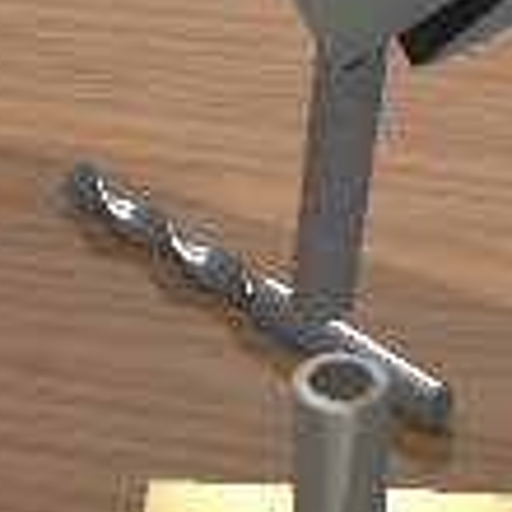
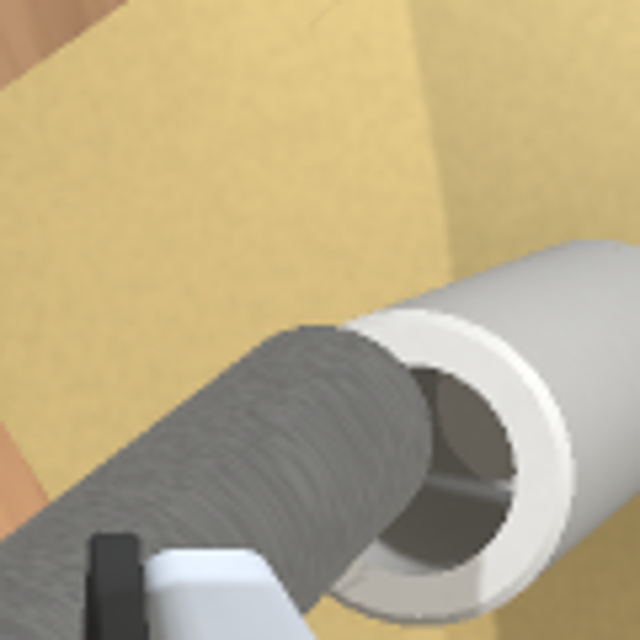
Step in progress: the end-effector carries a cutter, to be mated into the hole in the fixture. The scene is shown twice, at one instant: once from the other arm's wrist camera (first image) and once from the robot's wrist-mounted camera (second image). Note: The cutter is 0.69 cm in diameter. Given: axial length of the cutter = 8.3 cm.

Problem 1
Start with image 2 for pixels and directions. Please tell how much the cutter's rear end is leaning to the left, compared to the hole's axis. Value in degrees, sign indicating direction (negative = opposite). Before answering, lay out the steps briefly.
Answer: Leading end at (330, 426)
10 mm back along its center line: (245, 503)
If it were straight, that would be at (245, 467)
The difference has a component of 0.1 px to the left
At about 33.41 px/mm, that's 0.1 / 33.41 = 0.0 mm
Its rear end leans asin(0.0 / 10) = 0° that way
=> 0
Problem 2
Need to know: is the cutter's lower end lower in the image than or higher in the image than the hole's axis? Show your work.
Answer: Leading end at (330, 426), hole at (409, 469)
Gap along the axis ≈ 8.8 mm
Pushed straight in, it lands at (394, 396)
Its miss has a component of 73.0 px toward the top of the picture
Scale that way ≈ 29.11 px/mm
Offset = 73.0 / 29.11 = 2.5 mm
=> higher
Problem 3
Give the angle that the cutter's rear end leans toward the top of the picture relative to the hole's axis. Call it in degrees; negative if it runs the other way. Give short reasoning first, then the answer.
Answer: Leading end at (330, 426)
10 mm back along its center line: (245, 503)
If it were straight, that would be at (245, 467)
The difference has a component of 36.7 px toward the bottom of the picture
At about 34.22 px/mm, that's 36.7 / 34.22 = 1.1 mm
Its rear end leans asin(1.1 / 10) = 6° that way, so its leading end points toward the top of the picture
=> -6
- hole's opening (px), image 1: (341, 380)
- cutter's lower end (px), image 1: (320, 306)
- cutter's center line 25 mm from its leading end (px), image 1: (345, 103)
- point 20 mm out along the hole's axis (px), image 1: (344, 222)
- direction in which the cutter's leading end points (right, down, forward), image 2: [0.38, -0.13, 0.91]
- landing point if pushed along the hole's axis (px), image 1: (319, 374)
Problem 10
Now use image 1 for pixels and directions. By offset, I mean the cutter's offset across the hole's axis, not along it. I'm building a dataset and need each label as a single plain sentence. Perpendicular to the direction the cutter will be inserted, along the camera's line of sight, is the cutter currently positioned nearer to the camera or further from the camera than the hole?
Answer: It is positioned further from the camera.
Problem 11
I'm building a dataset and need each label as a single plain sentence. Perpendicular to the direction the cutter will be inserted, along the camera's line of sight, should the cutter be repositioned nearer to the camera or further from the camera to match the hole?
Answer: It should be repositioned nearer to the camera.
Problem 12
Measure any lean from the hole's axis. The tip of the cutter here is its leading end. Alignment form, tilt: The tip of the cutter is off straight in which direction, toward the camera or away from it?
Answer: The tip is off straight by 4° away from the camera.
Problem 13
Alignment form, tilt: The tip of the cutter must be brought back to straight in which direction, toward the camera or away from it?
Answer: The tip must be brought back 4° toward the camera.
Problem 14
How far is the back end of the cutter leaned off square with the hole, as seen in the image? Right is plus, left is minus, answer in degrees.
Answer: 5°
